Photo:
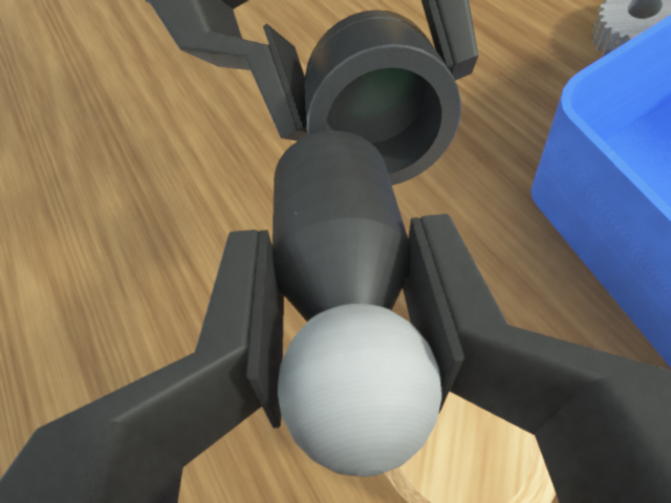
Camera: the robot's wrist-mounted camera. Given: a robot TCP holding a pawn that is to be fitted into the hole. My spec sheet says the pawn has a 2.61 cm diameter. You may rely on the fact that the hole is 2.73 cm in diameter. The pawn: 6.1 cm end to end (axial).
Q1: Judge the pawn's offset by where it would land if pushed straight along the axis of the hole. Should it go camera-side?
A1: Yes.
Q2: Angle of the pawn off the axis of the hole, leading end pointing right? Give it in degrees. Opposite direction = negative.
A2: -0.8
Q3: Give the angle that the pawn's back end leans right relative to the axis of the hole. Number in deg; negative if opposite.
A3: +0.8
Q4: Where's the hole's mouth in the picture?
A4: x=383, y=127
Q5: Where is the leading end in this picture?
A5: x=330, y=180
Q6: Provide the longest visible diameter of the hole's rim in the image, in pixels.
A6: 120 px
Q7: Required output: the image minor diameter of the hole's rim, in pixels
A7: 102 px
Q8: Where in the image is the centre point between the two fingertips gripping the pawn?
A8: x=341, y=259
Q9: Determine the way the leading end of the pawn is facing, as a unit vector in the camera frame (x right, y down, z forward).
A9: [-0.09, -0.73, 0.67]
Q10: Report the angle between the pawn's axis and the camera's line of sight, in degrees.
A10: 37.1°
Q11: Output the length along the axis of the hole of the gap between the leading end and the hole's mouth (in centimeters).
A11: 0.90 cm
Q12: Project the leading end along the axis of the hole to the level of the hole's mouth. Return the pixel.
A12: x=328, y=158
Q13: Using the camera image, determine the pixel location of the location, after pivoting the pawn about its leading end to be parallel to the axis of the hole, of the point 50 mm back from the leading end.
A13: x=354, y=391
